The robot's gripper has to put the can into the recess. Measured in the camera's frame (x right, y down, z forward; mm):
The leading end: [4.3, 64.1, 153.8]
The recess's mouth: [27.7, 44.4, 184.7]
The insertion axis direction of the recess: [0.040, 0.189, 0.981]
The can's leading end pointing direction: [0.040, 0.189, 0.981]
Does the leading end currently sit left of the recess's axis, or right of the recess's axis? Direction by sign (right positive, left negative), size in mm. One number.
-22
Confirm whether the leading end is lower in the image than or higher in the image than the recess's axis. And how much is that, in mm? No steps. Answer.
lower, 25 mm
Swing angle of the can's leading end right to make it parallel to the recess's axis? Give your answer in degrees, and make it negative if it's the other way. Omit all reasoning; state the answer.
0
